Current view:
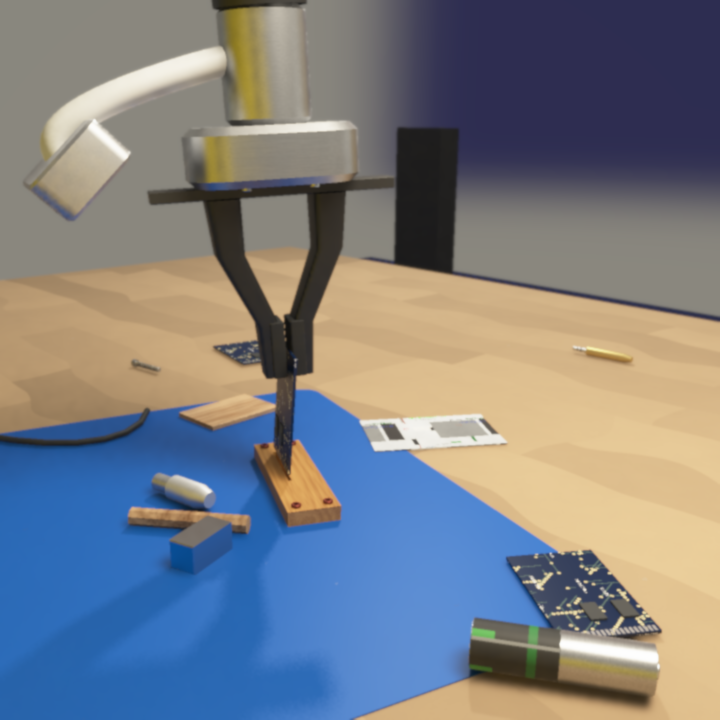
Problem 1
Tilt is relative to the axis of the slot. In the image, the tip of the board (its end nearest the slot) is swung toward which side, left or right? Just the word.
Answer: left
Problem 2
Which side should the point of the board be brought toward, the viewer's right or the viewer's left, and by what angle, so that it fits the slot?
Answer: The viewer's right, 4°
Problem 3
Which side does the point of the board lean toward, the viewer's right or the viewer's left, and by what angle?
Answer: The viewer's left, 4°
